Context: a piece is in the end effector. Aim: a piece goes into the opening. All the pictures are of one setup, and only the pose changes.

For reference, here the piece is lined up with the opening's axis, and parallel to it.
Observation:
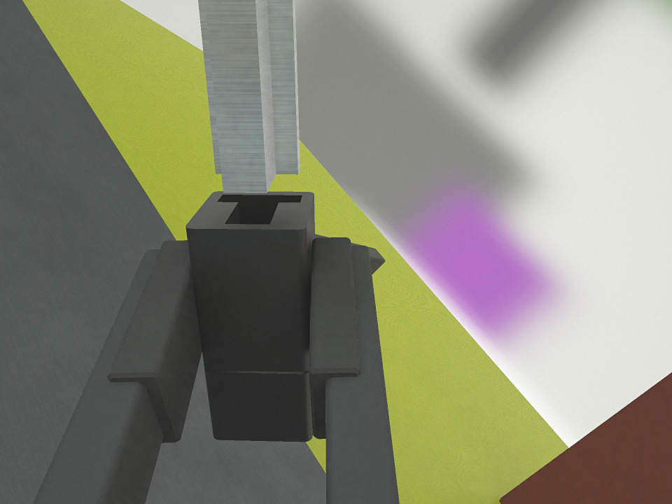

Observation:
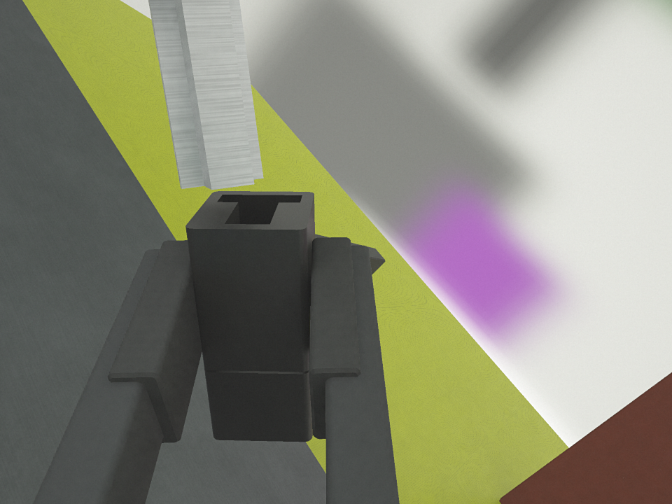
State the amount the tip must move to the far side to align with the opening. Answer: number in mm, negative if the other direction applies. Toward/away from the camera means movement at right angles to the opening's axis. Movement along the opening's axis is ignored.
-3
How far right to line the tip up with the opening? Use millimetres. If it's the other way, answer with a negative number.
5
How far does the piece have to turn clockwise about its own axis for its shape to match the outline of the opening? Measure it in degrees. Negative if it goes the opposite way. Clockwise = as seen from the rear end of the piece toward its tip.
23
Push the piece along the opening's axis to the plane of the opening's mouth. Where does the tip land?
(228, 205)

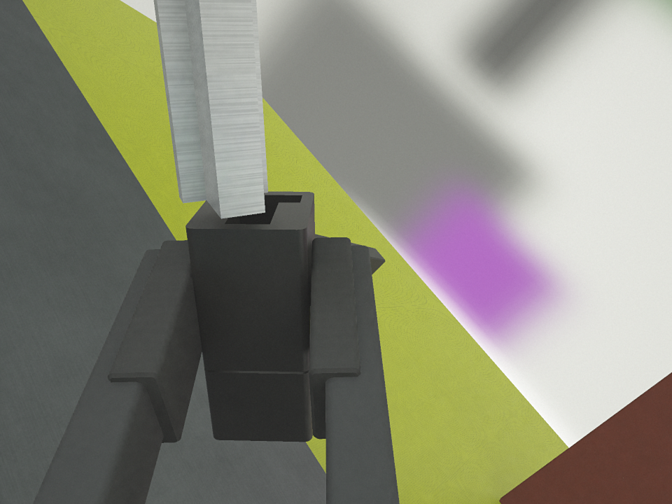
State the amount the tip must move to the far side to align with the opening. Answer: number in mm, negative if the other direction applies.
4
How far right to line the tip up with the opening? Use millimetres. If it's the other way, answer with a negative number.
4
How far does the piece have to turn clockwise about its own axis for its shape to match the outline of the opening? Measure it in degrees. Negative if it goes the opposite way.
26
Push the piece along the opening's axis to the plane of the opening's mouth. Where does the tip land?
(233, 216)

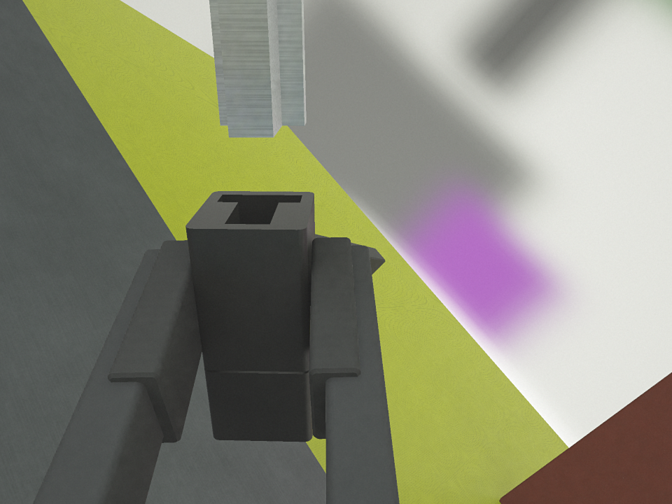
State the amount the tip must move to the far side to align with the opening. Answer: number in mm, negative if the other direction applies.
-2
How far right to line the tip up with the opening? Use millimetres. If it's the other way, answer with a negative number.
-2
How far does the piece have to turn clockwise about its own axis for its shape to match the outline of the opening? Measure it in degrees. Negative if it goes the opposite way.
0
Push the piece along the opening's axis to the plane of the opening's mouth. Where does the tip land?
(263, 205)

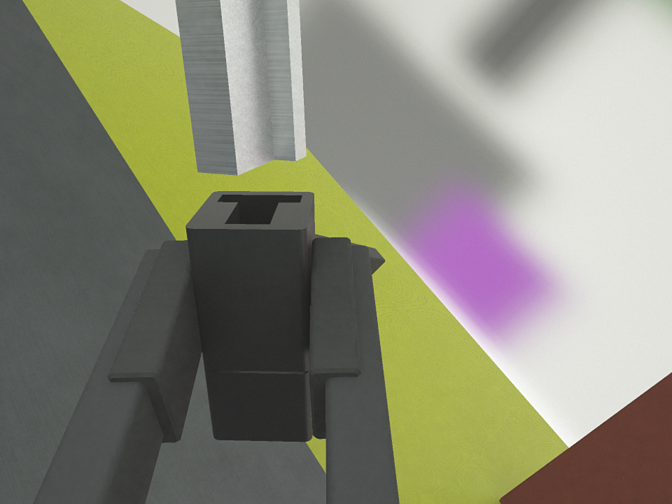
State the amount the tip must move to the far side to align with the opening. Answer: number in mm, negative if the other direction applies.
6
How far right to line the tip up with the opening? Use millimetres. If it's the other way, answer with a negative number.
1
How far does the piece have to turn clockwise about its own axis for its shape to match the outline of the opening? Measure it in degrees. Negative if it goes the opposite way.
-21
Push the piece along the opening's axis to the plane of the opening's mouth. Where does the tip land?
(248, 219)

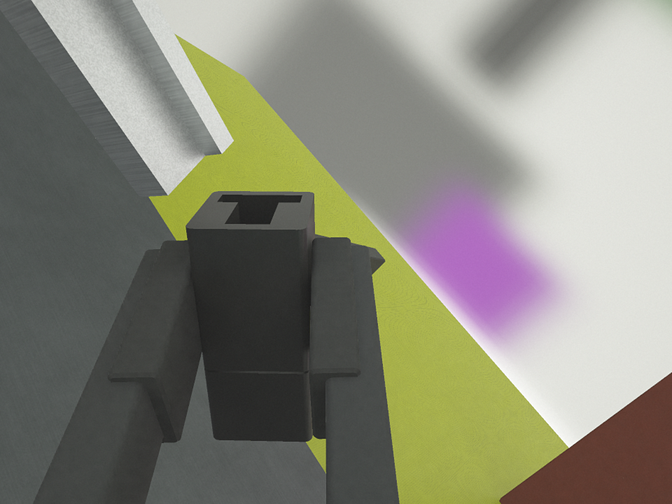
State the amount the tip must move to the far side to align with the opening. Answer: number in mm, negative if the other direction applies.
-4
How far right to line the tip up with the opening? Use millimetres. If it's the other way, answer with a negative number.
13
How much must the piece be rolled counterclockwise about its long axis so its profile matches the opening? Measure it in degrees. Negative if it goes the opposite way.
26
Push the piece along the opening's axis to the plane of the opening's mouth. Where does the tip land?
(184, 207)
